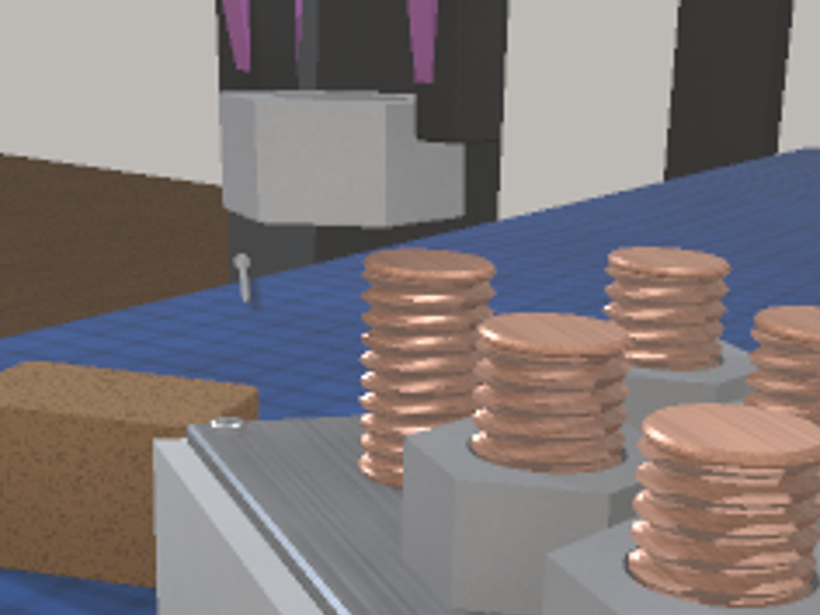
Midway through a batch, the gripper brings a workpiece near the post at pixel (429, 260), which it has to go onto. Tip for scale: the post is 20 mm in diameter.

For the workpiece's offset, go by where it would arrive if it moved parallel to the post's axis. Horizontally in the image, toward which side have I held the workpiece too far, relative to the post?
The left.

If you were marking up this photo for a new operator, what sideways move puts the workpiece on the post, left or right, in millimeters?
Right, 13.1 mm

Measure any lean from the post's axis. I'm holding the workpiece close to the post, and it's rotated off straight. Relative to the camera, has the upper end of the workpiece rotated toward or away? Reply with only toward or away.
away

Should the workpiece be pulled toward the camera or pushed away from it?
pulled

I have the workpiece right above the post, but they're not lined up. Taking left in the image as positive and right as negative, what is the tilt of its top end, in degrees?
2°

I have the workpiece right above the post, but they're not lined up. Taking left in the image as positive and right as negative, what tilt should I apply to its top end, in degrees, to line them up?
-2°
